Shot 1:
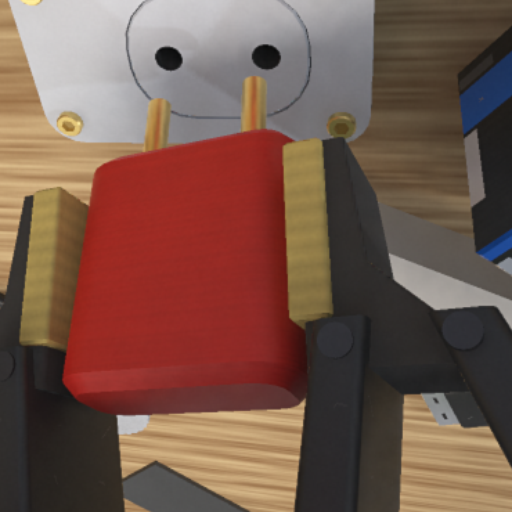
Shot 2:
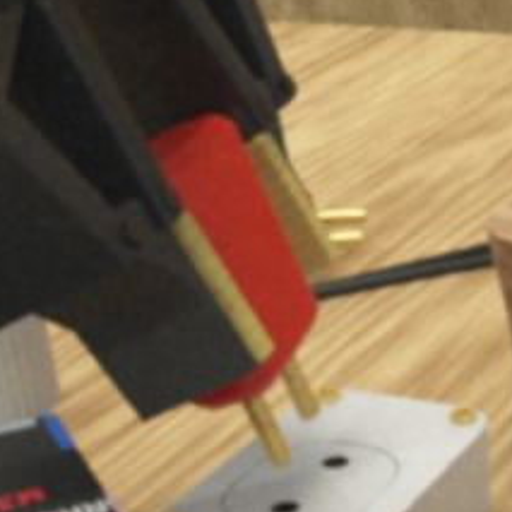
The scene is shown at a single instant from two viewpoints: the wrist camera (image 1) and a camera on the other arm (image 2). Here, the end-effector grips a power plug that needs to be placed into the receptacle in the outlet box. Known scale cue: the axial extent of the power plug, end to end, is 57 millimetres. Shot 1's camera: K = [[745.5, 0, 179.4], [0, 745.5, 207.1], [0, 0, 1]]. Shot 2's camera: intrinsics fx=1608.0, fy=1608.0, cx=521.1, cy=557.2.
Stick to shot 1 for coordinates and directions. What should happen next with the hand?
Swing the power plug's back end 11° left and 15° towards the camera, pivoting on its tip. Twist it 14° clockwise, as seen from its back end. Move the power plug 2 mm towards the camera. Then guide it straight in.
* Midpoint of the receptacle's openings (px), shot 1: (216, 57)
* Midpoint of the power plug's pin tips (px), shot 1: (206, 92)
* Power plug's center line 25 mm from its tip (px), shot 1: (197, 211)
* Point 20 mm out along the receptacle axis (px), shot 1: (196, 119)
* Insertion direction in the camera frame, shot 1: [0.21, -0.67, 0.71]
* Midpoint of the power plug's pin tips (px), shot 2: (298, 439)
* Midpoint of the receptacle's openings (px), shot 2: (311, 484)
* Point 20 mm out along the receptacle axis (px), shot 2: (298, 387)
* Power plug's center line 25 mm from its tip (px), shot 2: (239, 319)
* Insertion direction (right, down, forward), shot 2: [0.04, 0.86, 0.51]
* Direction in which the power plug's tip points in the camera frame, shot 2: [0.36, 0.82, 0.44]
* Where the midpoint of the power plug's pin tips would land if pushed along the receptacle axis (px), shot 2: (303, 481)
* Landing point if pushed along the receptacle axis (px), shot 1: (214, 67)
